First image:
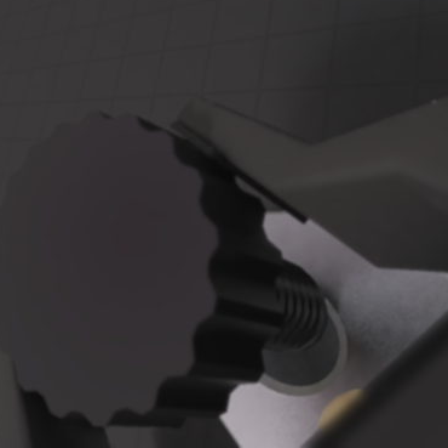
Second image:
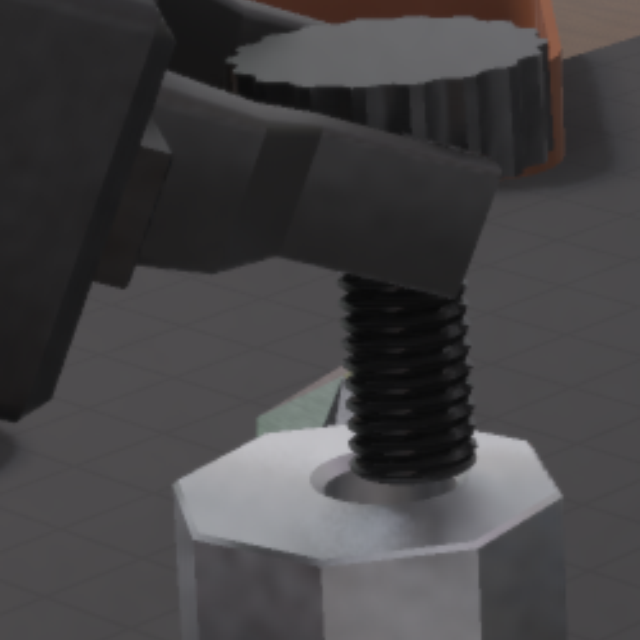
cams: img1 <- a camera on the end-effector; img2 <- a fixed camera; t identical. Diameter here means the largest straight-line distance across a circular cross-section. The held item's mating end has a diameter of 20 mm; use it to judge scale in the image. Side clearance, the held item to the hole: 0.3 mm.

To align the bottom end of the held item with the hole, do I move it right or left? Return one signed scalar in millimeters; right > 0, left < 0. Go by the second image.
-4
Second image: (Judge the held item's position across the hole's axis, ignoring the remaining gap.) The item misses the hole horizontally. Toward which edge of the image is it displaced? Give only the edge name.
right
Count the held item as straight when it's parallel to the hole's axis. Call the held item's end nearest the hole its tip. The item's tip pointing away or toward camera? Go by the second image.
toward
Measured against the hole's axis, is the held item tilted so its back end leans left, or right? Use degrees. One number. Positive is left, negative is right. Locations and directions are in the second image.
1
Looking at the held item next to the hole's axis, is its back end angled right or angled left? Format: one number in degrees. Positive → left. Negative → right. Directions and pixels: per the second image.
1
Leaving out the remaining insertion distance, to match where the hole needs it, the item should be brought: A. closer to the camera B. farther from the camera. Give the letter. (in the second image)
B
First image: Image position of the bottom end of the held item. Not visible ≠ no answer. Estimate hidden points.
(279, 304)
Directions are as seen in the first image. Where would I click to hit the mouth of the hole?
(282, 332)
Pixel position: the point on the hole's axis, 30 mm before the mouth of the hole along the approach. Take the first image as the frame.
(208, 308)
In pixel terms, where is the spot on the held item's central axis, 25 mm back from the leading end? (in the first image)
(216, 287)
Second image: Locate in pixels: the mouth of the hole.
(389, 475)
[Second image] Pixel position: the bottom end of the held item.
(414, 465)
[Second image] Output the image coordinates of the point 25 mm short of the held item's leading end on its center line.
(404, 308)
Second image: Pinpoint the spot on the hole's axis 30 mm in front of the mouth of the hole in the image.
(381, 290)
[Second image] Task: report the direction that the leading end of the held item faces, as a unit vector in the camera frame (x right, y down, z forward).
[0.04, 0.98, 0.21]
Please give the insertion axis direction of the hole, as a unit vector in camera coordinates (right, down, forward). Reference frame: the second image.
[0.01, 0.97, 0.26]
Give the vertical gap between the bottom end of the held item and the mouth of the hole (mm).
3
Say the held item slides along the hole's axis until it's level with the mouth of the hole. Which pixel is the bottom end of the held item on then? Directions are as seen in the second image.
(415, 483)
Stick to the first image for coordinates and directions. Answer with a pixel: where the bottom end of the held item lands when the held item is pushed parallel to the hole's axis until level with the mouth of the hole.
(285, 306)
